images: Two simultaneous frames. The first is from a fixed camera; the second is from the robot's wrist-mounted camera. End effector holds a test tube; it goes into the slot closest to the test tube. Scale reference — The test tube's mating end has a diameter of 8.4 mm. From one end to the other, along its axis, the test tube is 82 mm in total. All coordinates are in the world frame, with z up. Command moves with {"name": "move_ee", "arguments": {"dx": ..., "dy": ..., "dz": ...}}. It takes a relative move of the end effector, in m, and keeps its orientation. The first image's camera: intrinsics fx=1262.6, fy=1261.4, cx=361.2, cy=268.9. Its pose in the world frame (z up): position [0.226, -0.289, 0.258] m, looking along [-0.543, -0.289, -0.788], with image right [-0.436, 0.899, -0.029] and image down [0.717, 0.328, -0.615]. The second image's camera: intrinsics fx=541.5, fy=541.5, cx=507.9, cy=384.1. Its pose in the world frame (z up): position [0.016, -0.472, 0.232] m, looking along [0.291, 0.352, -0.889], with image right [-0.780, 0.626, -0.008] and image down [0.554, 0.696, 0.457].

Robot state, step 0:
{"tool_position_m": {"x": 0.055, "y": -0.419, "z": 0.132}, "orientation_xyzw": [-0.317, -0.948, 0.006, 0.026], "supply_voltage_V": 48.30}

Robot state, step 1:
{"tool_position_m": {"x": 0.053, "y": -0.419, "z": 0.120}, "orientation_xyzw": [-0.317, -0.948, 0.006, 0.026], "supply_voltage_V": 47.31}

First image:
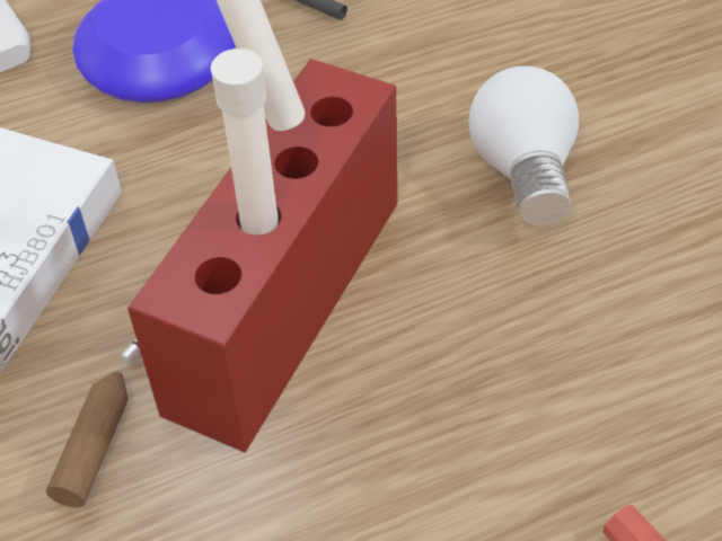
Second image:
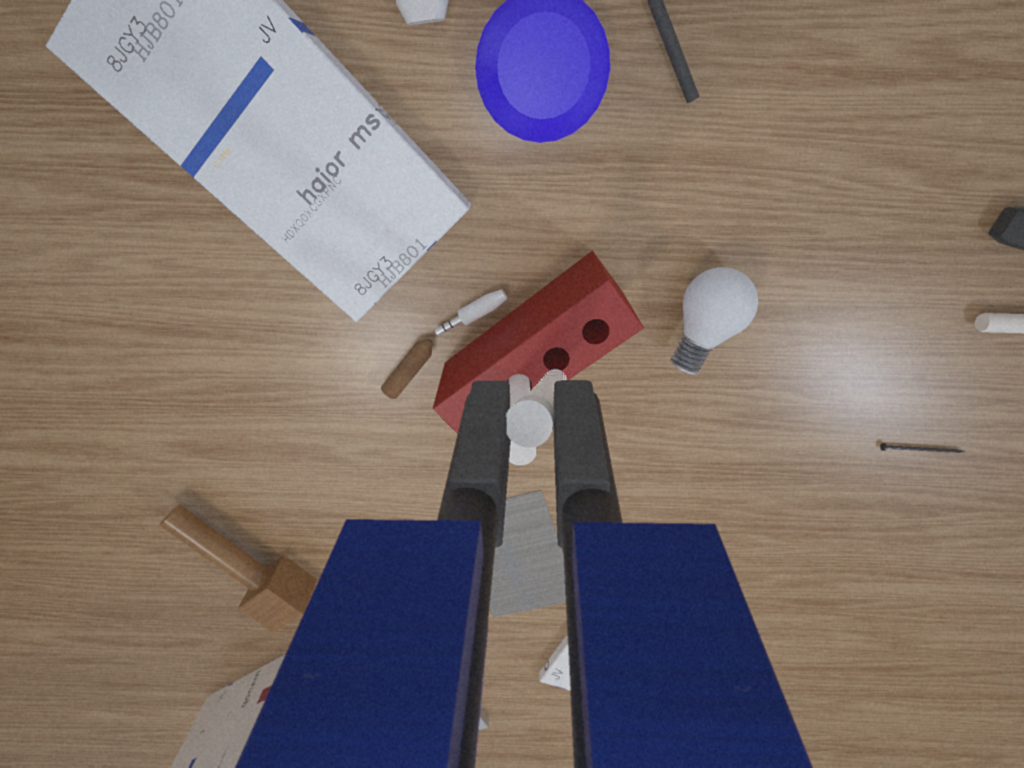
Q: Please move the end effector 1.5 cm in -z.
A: {"name": "move_ee", "arguments": {"dx": 0.000, "dy": 0.000, "dz": -0.015}}
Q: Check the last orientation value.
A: [-0.317, -0.948, 0.006, 0.026]
